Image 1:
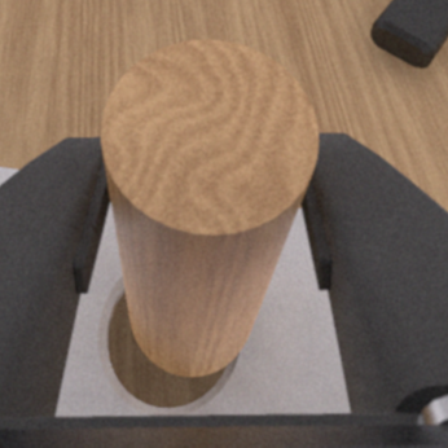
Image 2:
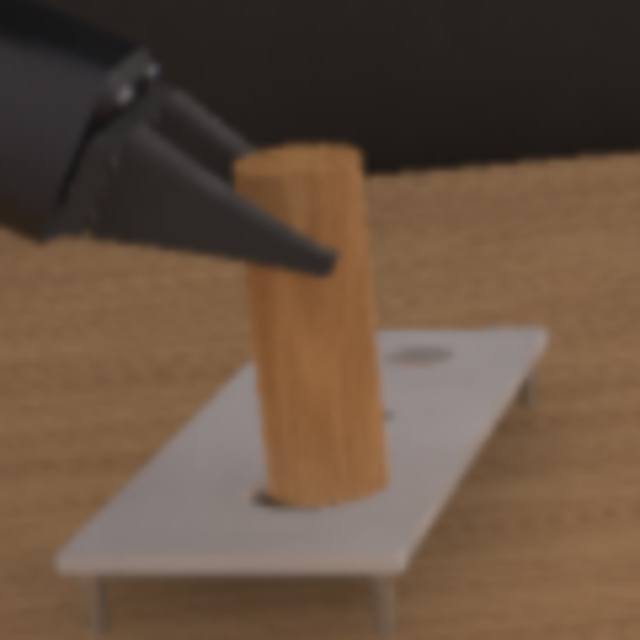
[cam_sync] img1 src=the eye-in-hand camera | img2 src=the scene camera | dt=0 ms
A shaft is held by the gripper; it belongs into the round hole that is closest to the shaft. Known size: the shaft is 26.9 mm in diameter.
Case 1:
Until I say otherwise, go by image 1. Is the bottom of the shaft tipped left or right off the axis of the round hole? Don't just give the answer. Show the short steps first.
Bottom at (192, 302)
50 mm back along its center line: (202, 202)
If it were straight, that would be at (186, 202)
The difference has a component of 16.2 px right
At about 6.57 px/mm, that's 16.2 / 6.57 = 2.5 mm
Its tail end leans asin(2.5 / 50) = 3° that way, so its bottom points left
Answer: left

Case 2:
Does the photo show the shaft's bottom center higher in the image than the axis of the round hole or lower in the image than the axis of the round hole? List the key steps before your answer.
Bottom at (192, 302), round hole at (170, 327)
Gap along the axis ≈ 2.0 mm
Pushed straight in, it lands at (192, 305)
Its miss has a component of 22.7 px up in the image
Scale that way ≈ 5.24 px/mm
Offset = 22.7 / 5.24 = 4.3 mm
Answer: higher
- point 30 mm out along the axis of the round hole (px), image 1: (162, 280)
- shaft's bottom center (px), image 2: (328, 484)
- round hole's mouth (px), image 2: (311, 487)
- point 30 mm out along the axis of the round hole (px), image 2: (299, 356)
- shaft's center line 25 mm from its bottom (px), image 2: (317, 375)
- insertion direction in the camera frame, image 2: [0.08, 0.97, 0.24]
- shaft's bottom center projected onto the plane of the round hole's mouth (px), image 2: (329, 493)

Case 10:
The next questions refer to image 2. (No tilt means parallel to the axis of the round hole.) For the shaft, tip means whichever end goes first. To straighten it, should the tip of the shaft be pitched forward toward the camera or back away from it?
The tip should be pitched forward toward the camera.

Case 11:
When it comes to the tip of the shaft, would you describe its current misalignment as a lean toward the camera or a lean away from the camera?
Away
